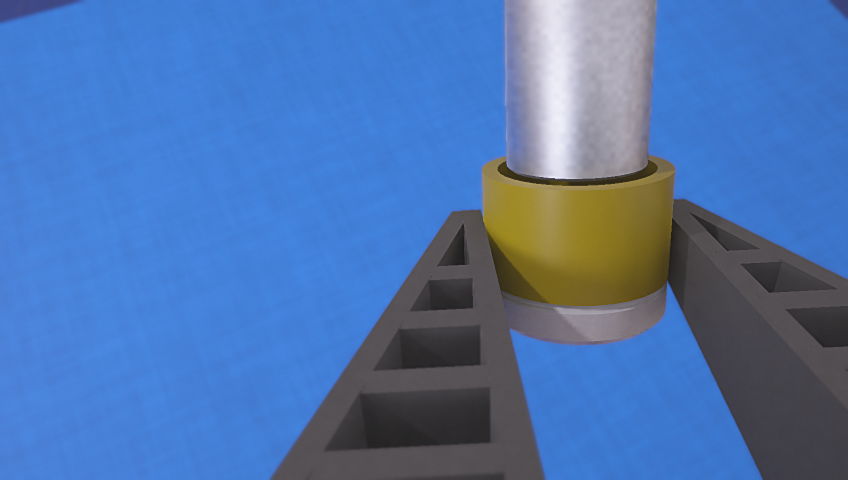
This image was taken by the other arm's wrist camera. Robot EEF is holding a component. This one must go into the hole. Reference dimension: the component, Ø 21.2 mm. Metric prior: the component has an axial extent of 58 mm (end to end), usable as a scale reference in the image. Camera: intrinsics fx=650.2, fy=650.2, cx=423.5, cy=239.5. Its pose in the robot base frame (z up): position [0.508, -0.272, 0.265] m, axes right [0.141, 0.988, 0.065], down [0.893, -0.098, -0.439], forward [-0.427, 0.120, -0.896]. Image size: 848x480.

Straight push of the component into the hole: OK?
Yes. It's lined up and straight, so push it straight in.

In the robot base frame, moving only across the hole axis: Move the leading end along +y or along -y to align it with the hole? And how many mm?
0 mm

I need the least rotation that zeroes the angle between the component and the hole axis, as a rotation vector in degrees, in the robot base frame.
[0, 0, 0]

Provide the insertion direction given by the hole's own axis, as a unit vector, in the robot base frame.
[0.71, 0.00, -0.70]

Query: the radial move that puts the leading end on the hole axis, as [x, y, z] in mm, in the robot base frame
[0.0, 0.0, 0.0]
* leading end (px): [575, 165]
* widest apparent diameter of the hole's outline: 160 px
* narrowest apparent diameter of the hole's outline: 35 px
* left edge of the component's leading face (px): [510, 166]
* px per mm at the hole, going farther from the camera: 1.4
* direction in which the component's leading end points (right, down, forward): [0.05, 0.95, 0.32]
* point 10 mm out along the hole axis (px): [576, 101]
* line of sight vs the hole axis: 77°

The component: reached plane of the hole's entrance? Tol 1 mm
yes
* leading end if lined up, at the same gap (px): [575, 165]
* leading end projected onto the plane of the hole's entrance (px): [575, 166]
